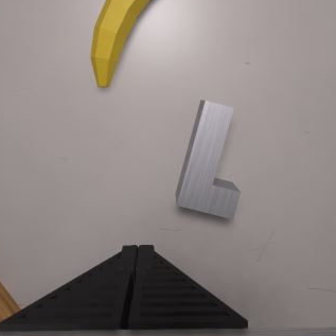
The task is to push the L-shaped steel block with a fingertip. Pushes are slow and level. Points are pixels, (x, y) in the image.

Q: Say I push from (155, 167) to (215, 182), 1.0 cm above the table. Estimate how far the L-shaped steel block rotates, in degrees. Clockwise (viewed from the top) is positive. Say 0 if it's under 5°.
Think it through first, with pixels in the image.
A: In the image, it goes mostly right.
The center of mass is at (206, 163).
The push's line passes below the center of mass.
Pushing right, below the center of mass, turns it counterclockwise.
Answer: -44
